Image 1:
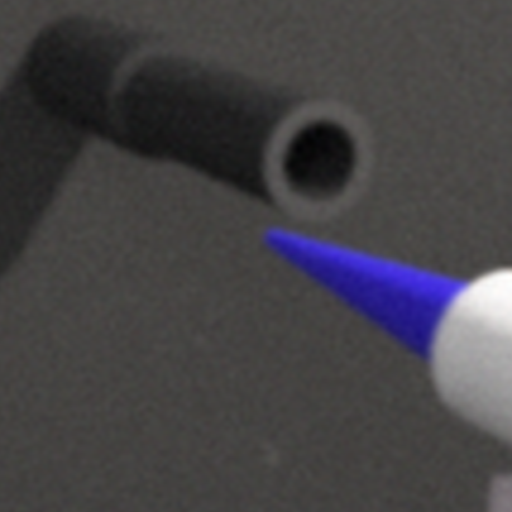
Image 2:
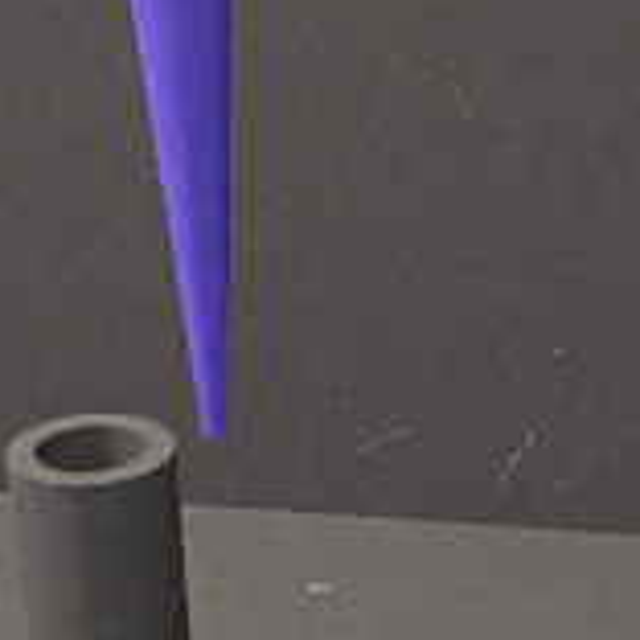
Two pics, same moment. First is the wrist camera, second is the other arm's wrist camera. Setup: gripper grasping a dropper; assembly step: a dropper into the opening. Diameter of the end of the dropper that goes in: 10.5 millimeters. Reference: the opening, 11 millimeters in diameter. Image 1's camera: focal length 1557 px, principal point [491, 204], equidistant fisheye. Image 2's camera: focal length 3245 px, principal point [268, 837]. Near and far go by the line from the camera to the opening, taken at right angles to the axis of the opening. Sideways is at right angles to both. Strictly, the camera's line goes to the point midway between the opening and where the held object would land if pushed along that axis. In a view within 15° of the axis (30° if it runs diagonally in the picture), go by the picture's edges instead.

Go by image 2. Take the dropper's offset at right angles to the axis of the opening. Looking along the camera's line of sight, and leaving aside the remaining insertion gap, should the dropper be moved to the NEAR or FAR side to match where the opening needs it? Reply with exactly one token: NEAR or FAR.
FAR
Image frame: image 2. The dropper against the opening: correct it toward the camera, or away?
away
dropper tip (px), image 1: [271, 238]
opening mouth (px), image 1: [320, 160]
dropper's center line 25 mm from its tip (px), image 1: [362, 283]
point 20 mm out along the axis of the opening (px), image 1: [394, 189]
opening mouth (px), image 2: [90, 448]
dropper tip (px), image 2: [216, 433]
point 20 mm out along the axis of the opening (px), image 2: [72, 251]
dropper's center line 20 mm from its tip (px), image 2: [200, 234]
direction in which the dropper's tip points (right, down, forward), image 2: [0.06, 0.85, 0.52]
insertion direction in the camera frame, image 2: [0.06, 0.85, 0.52]
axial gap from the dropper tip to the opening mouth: 1.6 mm
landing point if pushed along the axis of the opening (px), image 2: [217, 448]
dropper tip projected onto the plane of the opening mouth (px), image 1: [266, 236]
